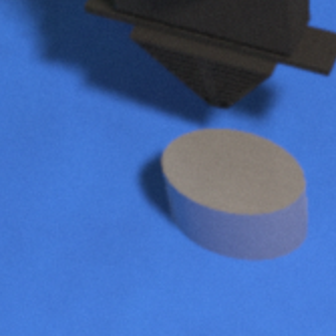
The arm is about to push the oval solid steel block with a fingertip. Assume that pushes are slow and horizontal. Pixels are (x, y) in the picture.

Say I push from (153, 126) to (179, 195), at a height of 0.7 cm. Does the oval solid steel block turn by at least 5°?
Yes.
